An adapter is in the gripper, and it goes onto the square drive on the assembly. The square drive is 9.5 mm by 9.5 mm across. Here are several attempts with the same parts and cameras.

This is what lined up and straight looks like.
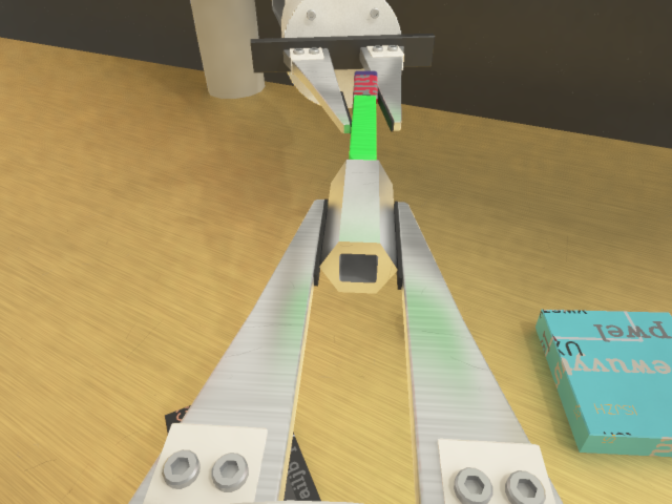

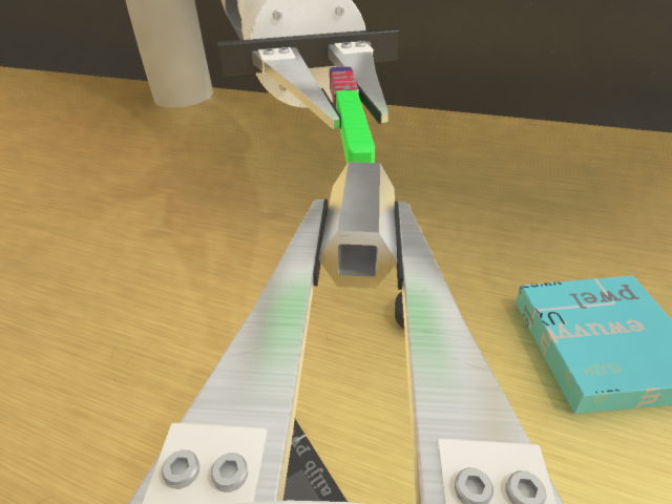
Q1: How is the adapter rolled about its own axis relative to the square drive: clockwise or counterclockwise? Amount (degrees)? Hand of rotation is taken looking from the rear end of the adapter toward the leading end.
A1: 0 degrees
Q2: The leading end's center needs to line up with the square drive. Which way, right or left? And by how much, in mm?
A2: 2 mm right
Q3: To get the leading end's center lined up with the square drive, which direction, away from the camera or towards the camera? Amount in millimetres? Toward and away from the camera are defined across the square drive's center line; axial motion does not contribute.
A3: 2 mm towards
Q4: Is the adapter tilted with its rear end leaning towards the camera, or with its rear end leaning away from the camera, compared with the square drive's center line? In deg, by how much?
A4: 7 degrees towards
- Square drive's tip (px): (361, 161)
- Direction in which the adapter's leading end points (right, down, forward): [0.09, -0.57, 0.82]
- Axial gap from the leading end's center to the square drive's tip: 13 mm

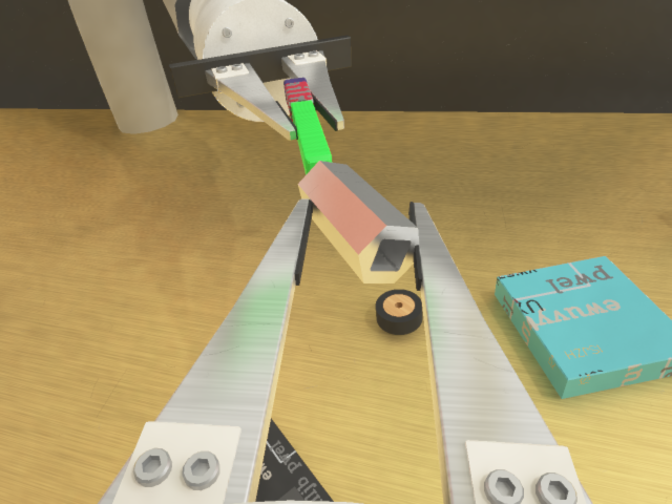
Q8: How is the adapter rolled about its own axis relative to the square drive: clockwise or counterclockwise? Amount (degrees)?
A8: 24 degrees clockwise
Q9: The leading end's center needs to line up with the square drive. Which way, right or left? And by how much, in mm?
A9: 0 mm
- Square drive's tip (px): (319, 170)
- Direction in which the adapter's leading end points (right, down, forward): [-0.42, -0.53, 0.73]
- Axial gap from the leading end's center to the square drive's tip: 12 mm

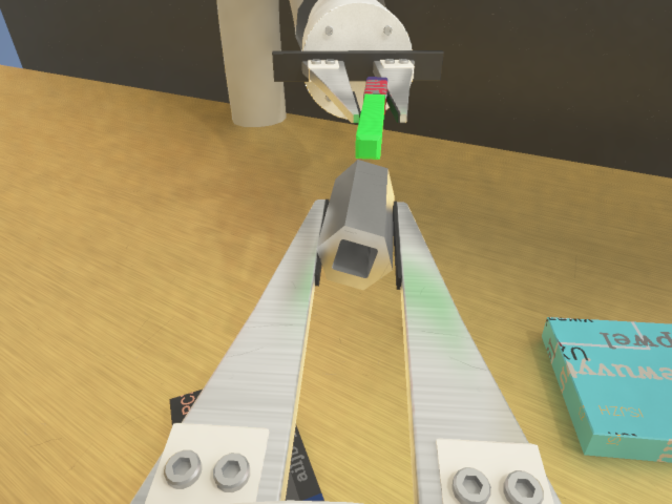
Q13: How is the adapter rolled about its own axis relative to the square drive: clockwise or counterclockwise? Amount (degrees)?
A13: 14 degrees clockwise
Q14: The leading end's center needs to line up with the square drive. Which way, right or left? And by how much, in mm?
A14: 1 mm left
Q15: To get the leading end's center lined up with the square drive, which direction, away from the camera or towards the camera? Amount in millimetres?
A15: 4 mm towards
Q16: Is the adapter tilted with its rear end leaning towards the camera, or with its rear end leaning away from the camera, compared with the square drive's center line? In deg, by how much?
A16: 1 degree towards
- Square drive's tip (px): (367, 148)
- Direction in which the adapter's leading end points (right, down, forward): [0.12, -0.55, 0.83]
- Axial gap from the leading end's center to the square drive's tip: 24 mm

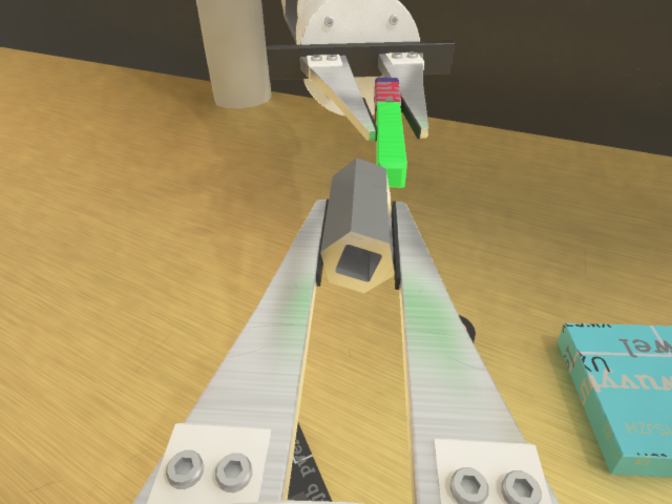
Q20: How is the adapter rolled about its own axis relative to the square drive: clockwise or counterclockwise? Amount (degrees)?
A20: 18 degrees clockwise
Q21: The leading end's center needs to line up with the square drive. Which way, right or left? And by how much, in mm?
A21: 10 mm right
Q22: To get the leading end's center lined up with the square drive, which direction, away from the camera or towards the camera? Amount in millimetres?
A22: 2 mm towards
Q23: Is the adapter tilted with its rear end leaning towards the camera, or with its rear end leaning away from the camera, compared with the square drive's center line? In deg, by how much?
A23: 2 degrees towards
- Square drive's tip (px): (391, 177)
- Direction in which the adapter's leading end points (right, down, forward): [0.07, -0.59, 0.80]
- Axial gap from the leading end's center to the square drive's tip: 2 mm

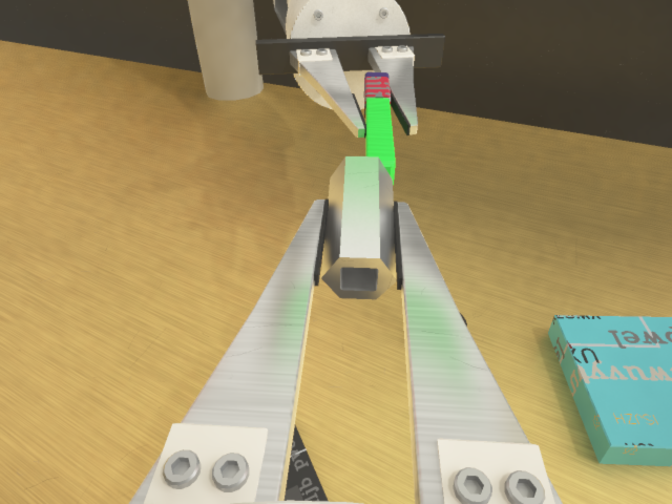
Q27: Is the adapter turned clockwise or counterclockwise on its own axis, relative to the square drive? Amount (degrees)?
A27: 0 degrees
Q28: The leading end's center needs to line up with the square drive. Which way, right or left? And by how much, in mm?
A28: 6 mm right
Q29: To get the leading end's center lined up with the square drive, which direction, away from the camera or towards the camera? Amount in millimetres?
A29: 1 mm away
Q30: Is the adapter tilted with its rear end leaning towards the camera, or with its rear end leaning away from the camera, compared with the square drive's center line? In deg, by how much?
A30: 9 degrees away
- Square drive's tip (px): (380, 175)
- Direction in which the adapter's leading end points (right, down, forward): [0.05, -0.75, 0.66]
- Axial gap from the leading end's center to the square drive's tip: 2 mm

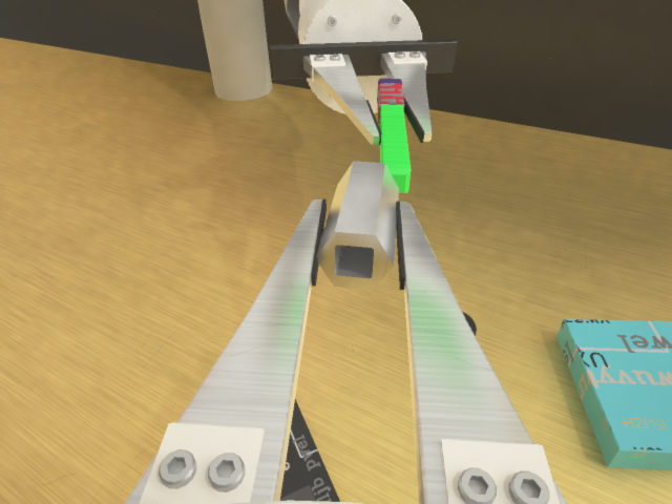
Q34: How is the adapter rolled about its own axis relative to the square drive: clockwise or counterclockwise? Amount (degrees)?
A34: 0 degrees
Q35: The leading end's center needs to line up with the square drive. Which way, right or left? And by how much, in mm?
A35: 9 mm right
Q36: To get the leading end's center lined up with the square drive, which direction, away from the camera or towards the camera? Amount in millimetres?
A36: 1 mm away
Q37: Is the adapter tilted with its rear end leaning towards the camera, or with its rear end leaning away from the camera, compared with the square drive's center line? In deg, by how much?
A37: 5 degrees towards
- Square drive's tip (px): (395, 183)
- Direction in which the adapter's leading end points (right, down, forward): [0.14, -0.58, 0.80]
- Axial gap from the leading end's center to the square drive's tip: 4 mm

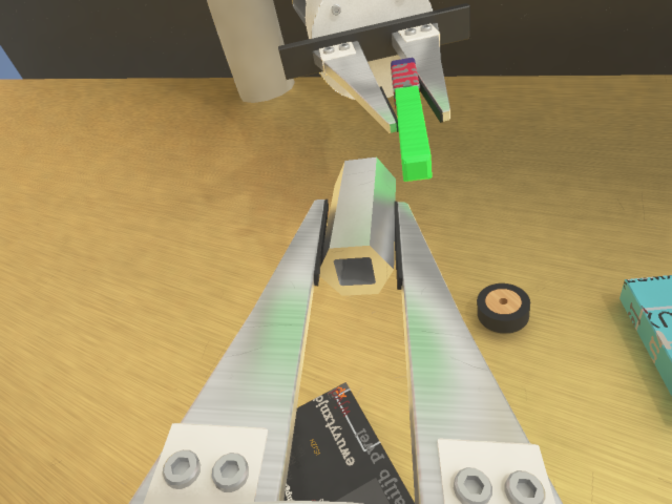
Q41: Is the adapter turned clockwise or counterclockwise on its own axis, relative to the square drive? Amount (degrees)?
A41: 1 degree counterclockwise
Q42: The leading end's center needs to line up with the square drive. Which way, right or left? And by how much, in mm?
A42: 17 mm right
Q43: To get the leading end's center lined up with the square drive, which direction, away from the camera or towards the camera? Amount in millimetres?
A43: 1 mm towards
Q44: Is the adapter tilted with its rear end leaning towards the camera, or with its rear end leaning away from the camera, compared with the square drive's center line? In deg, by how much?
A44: 1 degree towards
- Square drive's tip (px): (417, 170)
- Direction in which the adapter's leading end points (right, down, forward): [0.11, -0.67, 0.73]
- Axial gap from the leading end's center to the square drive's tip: 2 mm
